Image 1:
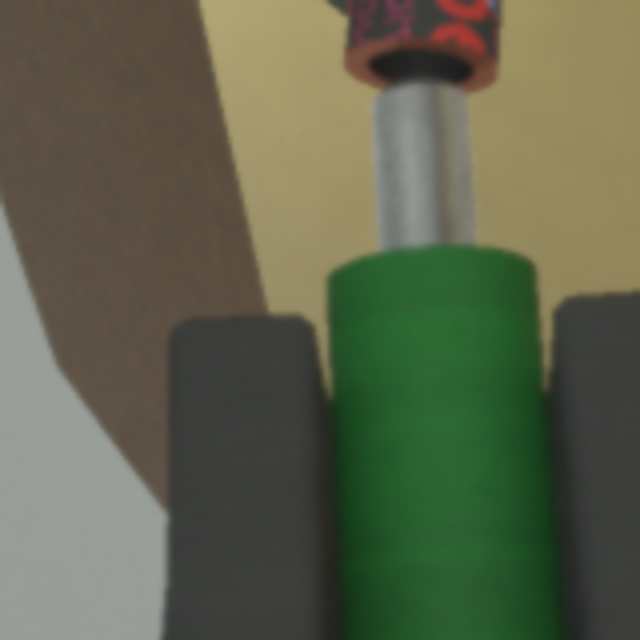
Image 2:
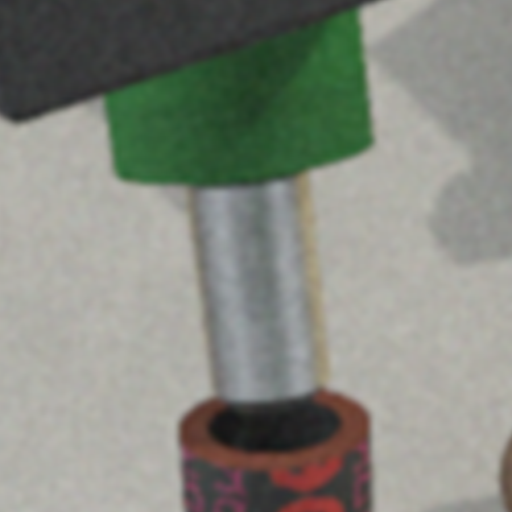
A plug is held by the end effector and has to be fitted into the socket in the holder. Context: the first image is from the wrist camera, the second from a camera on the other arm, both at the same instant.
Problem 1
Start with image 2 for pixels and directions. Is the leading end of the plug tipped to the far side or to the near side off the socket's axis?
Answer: near side
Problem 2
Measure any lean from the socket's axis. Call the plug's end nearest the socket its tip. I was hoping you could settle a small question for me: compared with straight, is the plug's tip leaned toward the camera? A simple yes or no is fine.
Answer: Yes
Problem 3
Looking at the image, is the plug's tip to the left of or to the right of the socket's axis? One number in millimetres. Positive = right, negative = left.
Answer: 0.0
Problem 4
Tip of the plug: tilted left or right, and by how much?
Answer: Right by 3.9°
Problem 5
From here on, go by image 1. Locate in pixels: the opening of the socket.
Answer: (420, 68)
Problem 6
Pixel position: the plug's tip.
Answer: (419, 90)
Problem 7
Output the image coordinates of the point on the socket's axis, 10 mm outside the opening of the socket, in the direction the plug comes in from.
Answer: (407, 238)
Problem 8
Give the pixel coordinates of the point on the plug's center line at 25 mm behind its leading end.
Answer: (447, 535)
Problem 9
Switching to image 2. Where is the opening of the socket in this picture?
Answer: (274, 425)
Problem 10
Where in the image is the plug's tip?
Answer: (273, 398)
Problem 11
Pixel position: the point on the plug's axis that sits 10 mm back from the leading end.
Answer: (246, 178)
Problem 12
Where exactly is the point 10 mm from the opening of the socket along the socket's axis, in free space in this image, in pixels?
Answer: (264, 214)
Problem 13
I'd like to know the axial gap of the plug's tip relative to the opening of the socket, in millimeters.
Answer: 1.3 mm
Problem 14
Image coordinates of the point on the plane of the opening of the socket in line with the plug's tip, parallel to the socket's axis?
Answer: (274, 425)
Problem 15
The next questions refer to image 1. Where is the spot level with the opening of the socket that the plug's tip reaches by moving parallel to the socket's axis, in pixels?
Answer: (420, 68)
